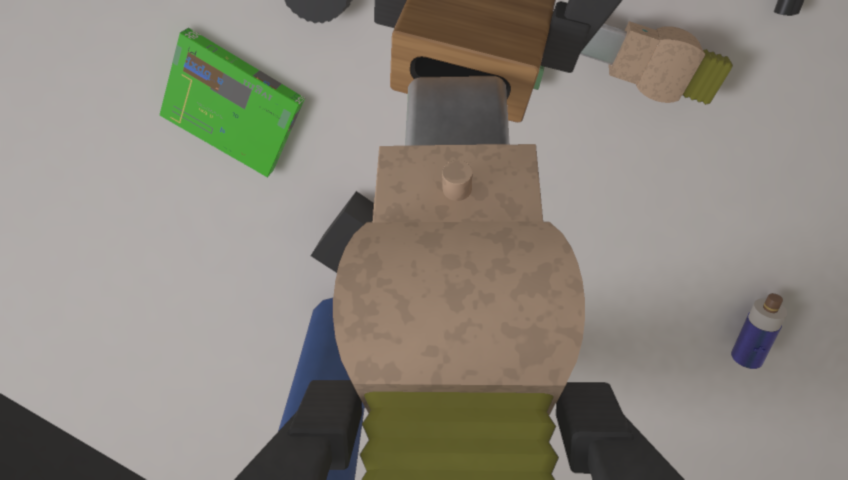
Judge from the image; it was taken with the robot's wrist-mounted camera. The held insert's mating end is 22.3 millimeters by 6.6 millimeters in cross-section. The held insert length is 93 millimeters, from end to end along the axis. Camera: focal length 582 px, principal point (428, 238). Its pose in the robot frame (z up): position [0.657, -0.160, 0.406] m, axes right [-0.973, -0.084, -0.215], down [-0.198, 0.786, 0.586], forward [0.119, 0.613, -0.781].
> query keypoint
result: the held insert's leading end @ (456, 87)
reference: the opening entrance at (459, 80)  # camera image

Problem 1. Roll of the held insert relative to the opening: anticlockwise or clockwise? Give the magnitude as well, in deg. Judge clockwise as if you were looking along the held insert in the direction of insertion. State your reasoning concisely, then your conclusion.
Across its tip, its midline runs from (410, 88) to (503, 86)
Matched to the opening, that would run from (410, 83) to (502, 90)
So it's rolled about 8° anticlockwise
Final answer: anticlockwise, 8 degrees
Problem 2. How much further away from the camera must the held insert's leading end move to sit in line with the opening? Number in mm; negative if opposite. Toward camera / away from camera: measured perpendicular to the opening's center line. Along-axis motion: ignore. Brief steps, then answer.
Tip at (456, 87), opening at (459, 80)
Gap along the axis ≈ 4.4 mm
Pushed straight in, it lands at (461, 74)
Its miss has a component of 6.1 px nearer to the camera
Scale that way ≈ 3.19 px/mm
Offset = 6.1 / 3.19 = 1.9 mm
Final answer: 1.9
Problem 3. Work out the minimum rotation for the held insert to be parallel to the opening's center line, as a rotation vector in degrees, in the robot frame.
[1, 13, -5]
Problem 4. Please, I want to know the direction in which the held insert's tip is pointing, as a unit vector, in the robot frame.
[0.21, -0.36, -0.91]
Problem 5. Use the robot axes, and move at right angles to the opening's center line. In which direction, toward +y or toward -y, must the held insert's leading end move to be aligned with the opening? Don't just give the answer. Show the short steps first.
Move to the right ≈ 0.1 mm, along [-0.98, 0.19, -0.04]
Move further from the camera ≈ 1.9 mm, along [0.20, 0.91, -0.35]
y: 0.1 × 0.19 + 1.9 × 0.91 = 1.7 mm
Final answer: +y
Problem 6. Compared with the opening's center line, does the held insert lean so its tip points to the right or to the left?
left
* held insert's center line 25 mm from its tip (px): (457, 174)
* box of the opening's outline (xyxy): [413, 60, 506, 99]
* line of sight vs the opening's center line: 44 degrees
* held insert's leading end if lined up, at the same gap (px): (455, 93)
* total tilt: 14 degrees
